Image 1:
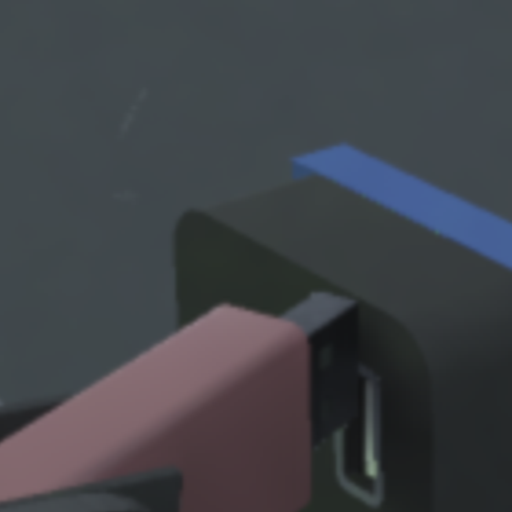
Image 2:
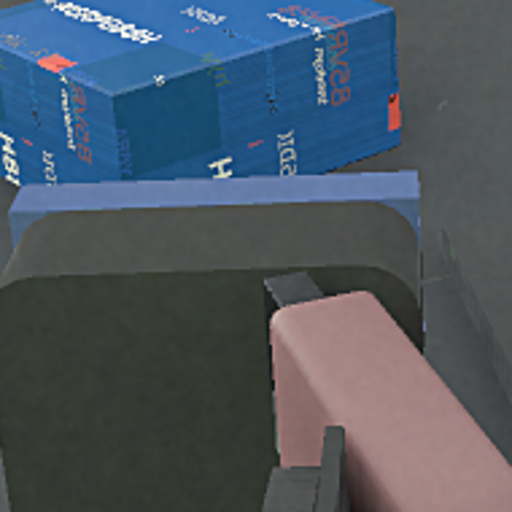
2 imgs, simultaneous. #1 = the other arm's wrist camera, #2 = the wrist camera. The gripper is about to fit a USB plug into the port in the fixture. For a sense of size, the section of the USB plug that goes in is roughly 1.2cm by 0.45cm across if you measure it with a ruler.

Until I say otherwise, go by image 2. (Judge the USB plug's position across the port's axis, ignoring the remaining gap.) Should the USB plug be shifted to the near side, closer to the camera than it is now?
No
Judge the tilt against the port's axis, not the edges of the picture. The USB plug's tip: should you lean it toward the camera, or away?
toward
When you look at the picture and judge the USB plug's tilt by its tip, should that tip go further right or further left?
The tip should go further right.
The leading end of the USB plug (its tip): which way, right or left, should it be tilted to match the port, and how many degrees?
Right, 20°
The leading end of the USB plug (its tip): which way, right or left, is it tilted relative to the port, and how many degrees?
Left, 20°
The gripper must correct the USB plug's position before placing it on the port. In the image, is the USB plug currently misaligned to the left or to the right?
To the left
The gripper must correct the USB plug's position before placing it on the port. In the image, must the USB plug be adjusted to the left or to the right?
To the right
